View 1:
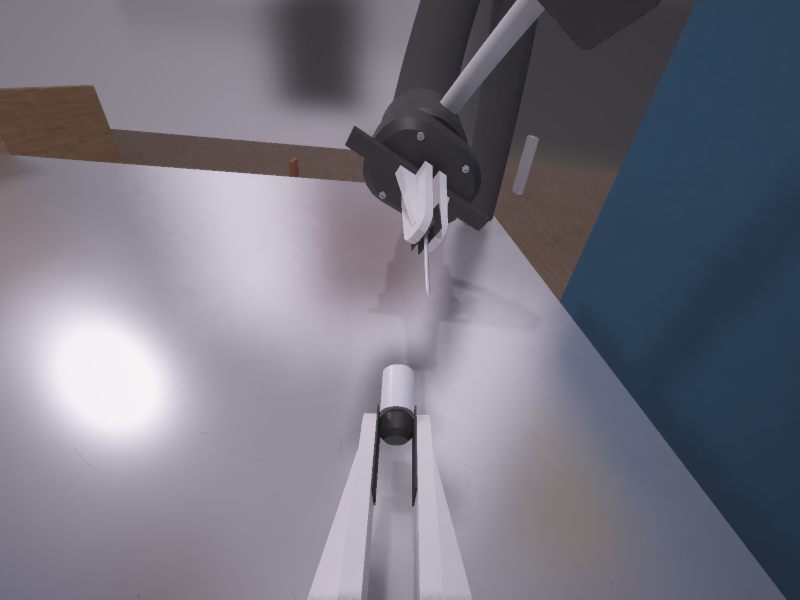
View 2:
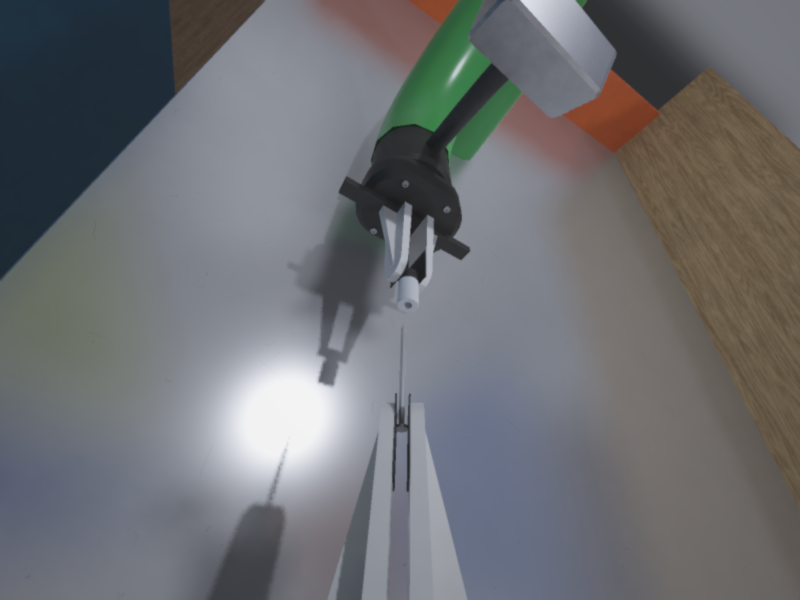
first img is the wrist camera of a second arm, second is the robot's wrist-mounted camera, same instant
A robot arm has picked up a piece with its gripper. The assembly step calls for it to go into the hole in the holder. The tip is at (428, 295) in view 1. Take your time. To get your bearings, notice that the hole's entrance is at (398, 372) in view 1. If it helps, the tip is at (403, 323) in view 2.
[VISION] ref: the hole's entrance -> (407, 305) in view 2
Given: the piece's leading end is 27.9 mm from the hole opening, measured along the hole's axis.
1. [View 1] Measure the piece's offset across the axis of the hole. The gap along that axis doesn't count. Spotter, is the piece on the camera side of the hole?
Yes
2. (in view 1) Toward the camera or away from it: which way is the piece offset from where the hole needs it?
Toward
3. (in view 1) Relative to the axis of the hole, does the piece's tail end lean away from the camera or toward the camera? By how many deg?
toward, 1°
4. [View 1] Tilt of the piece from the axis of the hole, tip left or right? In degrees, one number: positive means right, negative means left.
0
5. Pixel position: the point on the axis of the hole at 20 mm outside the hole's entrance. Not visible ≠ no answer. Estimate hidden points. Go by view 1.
(399, 332)
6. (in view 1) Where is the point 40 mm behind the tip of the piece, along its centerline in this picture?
(425, 238)
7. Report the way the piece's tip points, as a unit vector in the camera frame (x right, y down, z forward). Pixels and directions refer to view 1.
[-0.03, 0.72, -0.69]
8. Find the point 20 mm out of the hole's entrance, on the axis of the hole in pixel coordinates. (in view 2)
(407, 335)
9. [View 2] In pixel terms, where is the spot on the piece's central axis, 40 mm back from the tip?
(401, 411)
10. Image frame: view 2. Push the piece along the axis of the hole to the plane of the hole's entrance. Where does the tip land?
(404, 280)
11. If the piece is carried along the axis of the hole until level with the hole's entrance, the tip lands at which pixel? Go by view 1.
(431, 350)
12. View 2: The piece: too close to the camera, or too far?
Too close
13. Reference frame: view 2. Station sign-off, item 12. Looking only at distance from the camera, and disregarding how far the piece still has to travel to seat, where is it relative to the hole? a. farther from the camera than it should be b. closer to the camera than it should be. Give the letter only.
b
